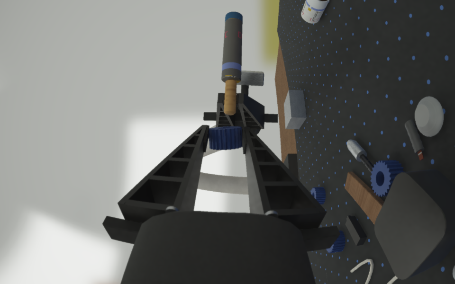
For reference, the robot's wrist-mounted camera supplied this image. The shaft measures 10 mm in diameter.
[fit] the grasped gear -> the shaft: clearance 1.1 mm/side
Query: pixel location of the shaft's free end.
(229, 114)
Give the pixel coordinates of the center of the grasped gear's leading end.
(225, 127)
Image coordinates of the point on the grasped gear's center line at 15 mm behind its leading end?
(225, 144)
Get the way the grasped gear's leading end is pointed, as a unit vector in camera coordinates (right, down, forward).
[-0.05, -0.99, -0.15]
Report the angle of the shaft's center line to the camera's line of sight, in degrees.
77°
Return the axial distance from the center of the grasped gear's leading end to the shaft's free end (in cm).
1.09 cm
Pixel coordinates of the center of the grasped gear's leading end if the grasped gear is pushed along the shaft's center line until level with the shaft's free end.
(225, 115)
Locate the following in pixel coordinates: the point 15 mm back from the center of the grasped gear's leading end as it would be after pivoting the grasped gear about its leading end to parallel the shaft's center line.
(224, 145)
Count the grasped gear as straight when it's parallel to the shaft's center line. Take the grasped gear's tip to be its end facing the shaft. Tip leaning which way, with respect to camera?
Toward the camera.
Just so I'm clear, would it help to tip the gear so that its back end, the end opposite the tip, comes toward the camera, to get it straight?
Yes
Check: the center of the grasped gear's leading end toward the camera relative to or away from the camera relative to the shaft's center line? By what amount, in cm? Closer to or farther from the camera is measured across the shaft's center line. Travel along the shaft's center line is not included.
Hard to tell from this view: somewhere between 0.70 cm toward and 0.90 cm away. A closer look or another angle would help.
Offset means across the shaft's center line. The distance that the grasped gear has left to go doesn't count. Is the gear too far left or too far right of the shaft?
left
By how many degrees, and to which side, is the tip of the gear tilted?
6° to the left
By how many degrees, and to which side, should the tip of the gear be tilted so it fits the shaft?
6° to the right
